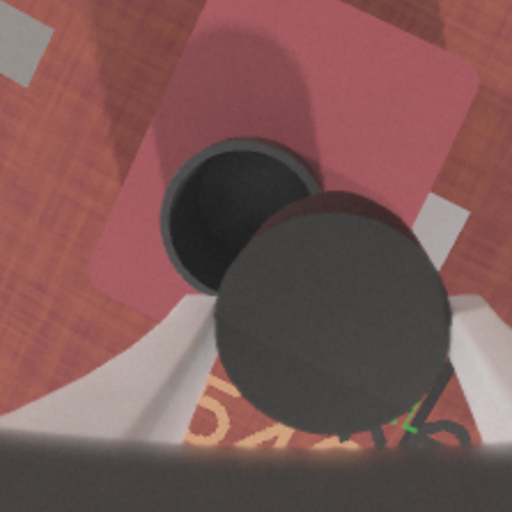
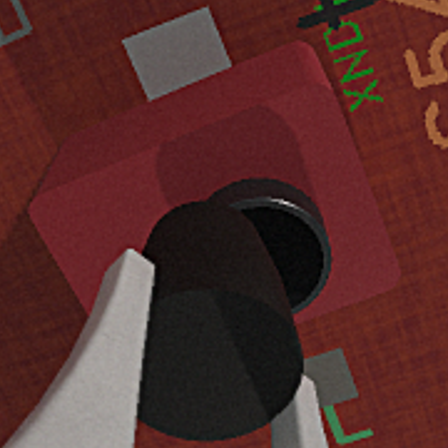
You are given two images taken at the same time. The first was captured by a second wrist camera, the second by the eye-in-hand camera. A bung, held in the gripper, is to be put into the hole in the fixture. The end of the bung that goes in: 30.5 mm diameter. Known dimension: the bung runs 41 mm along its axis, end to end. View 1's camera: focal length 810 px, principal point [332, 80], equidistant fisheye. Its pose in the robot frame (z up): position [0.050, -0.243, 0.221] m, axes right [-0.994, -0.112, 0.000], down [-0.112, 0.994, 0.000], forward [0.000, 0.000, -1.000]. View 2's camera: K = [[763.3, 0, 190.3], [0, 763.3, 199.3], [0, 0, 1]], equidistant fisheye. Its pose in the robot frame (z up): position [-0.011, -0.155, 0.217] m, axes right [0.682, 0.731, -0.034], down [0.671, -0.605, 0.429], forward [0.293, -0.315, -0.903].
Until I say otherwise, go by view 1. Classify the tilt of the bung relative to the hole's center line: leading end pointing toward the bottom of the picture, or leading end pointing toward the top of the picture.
up

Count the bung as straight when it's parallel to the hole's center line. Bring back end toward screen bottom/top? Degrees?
Toward screen top, 2°

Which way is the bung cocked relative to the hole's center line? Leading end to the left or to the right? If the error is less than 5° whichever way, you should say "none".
none

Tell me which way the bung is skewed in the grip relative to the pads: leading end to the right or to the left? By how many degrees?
1° right

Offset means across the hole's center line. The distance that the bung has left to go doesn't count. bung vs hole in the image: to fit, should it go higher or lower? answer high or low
high

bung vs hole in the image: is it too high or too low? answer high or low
low

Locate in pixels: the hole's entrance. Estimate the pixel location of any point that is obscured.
[242, 225]

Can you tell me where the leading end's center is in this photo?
[337, 256]

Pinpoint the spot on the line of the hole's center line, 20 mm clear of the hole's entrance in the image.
[230, 244]

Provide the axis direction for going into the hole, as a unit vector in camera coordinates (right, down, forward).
[0.00, 0.00, 1.00]

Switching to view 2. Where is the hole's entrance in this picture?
[260, 264]

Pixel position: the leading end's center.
[203, 252]

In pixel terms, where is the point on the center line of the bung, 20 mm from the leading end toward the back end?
[205, 303]

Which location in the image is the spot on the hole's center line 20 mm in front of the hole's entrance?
[264, 309]

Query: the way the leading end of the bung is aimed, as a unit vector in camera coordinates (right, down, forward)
[0.00, -0.42, 0.91]

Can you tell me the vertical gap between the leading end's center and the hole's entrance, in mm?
20

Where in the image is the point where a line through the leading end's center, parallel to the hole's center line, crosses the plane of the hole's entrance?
[205, 211]

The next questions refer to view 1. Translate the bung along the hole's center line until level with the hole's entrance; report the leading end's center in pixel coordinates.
[336, 235]
